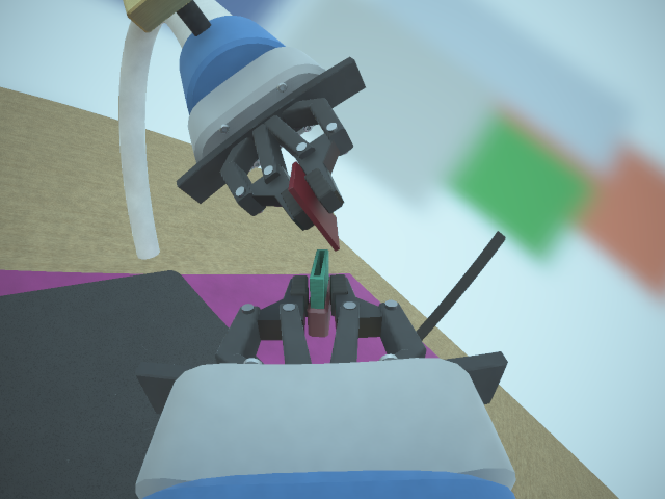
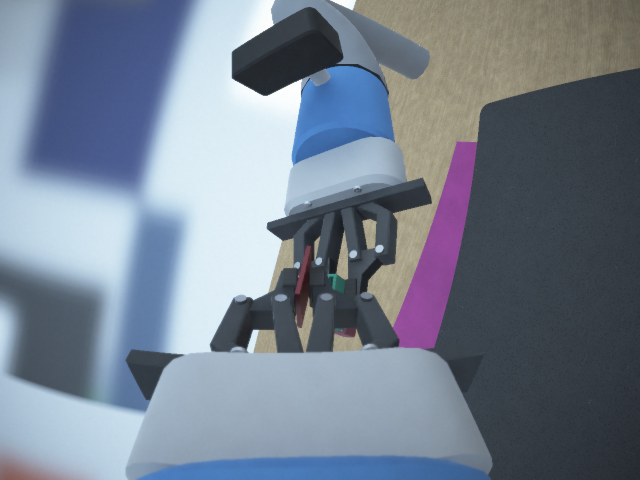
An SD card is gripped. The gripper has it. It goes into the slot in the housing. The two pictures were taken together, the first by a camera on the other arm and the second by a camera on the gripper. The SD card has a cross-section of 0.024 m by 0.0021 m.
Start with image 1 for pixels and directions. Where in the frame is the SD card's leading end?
(336, 233)

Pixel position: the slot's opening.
(319, 262)

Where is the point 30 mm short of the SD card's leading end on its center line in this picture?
(295, 178)

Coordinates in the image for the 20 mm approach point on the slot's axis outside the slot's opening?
(318, 215)

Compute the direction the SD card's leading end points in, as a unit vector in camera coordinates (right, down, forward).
[0.51, 0.67, 0.54]

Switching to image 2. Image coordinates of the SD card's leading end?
(304, 305)

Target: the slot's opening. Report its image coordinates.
(328, 299)

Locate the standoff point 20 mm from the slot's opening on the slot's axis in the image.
(306, 287)

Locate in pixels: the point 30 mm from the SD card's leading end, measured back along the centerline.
(303, 271)

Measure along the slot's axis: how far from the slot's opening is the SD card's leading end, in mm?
11 mm

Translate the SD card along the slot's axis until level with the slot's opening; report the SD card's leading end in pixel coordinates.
(316, 311)

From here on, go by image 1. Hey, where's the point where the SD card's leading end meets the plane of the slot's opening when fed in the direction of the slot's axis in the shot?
(336, 256)

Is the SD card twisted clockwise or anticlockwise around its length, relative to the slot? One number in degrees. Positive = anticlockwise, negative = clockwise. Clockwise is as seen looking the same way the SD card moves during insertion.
+2

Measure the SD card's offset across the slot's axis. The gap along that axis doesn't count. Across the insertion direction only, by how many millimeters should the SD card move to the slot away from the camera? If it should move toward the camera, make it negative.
-6 mm

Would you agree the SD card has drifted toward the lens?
No

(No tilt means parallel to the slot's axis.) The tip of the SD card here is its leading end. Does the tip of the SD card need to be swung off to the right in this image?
No.

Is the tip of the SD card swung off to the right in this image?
Yes.

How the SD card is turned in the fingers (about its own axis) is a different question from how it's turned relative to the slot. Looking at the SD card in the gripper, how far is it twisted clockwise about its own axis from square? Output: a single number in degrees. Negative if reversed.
+12

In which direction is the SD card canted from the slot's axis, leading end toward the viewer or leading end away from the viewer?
Away

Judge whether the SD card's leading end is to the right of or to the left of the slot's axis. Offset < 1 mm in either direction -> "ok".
Right

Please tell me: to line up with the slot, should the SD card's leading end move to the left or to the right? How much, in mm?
Left, 7 mm
